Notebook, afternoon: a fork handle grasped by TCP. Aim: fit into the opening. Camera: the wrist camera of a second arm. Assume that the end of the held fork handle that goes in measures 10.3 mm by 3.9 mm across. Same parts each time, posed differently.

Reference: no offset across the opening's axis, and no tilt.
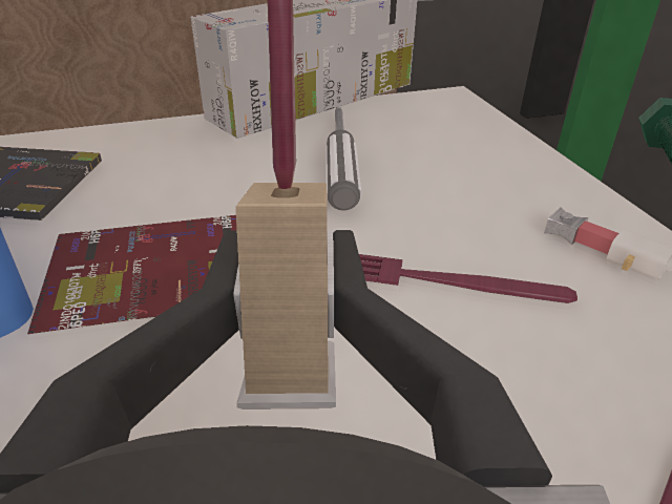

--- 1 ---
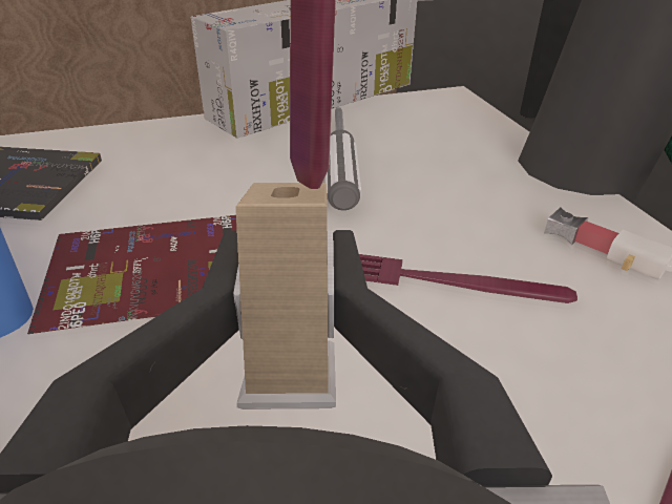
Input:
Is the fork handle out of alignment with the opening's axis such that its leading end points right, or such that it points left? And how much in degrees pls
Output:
left, 2°
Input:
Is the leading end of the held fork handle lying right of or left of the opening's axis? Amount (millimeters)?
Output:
right, 4.2 mm
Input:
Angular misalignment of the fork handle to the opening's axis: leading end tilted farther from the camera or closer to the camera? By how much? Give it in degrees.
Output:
farther, 10°
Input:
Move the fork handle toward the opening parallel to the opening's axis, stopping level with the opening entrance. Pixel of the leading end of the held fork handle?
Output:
[308, 194]

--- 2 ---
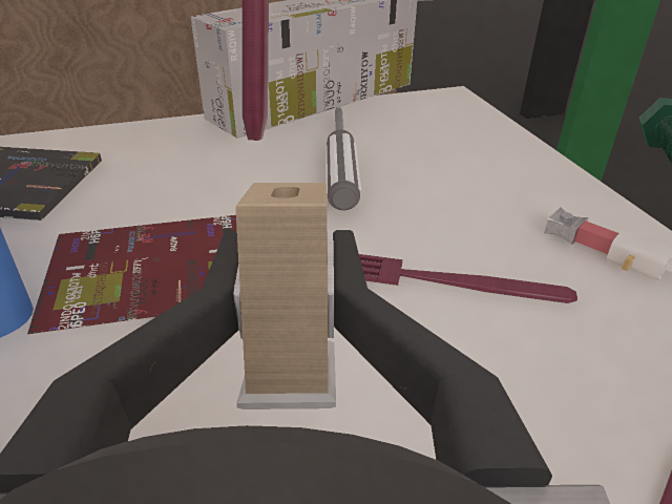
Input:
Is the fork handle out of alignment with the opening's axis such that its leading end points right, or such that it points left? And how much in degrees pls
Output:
left, 3°
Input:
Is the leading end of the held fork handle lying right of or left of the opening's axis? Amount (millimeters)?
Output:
left, 5.3 mm
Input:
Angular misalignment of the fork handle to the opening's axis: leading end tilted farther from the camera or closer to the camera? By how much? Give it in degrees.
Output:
closer, 1°
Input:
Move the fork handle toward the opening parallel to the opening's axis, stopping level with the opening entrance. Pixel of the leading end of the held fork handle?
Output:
[257, 190]

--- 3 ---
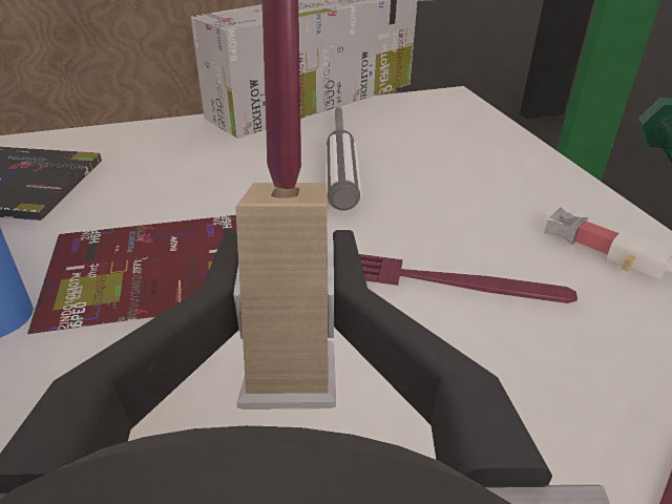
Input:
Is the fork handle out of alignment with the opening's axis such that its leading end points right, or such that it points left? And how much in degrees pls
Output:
0°
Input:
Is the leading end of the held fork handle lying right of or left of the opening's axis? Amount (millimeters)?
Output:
left, 0.2 mm
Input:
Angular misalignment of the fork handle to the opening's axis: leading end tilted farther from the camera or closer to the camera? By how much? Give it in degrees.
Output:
closer, 5°
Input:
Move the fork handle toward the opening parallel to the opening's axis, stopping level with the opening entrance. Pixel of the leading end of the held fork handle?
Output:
[284, 193]

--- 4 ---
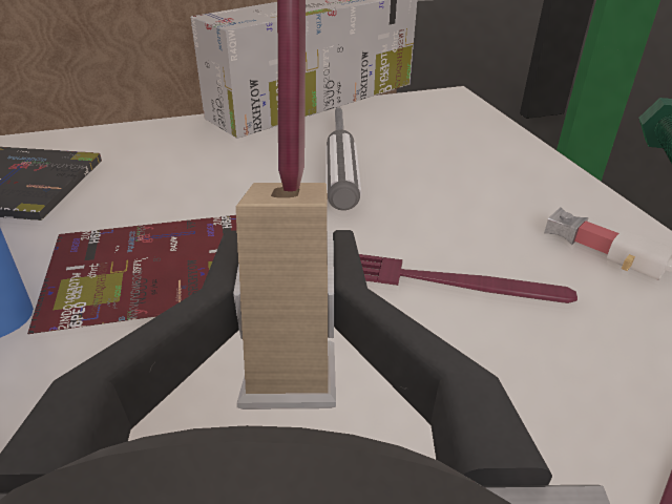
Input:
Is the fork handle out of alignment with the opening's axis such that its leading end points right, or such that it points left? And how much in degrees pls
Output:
left, 1°
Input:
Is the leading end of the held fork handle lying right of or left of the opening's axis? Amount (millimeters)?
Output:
right, 1.1 mm
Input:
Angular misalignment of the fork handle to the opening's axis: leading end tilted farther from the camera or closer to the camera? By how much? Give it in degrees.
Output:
closer, 2°
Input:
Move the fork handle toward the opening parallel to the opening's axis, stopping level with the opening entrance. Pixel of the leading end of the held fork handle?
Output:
[291, 190]

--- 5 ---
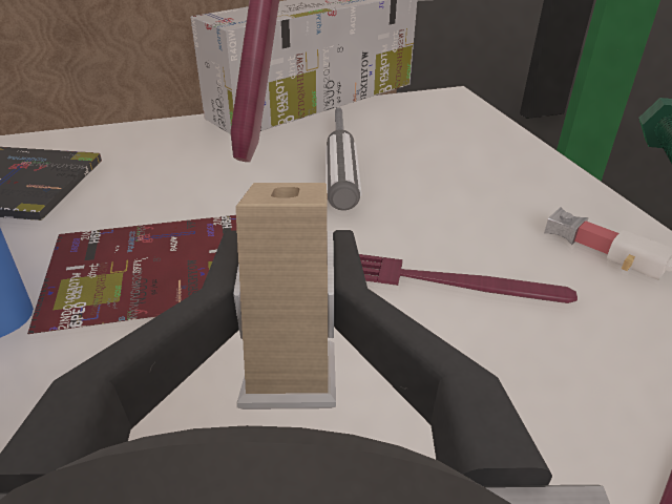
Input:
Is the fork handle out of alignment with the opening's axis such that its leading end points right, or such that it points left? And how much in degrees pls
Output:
left, 11°
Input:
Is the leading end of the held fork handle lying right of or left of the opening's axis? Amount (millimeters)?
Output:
left, 7.7 mm
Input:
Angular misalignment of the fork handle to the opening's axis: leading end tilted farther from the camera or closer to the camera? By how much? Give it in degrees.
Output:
closer, 13°
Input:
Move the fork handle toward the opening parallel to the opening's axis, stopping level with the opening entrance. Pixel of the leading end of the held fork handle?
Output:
[243, 195]
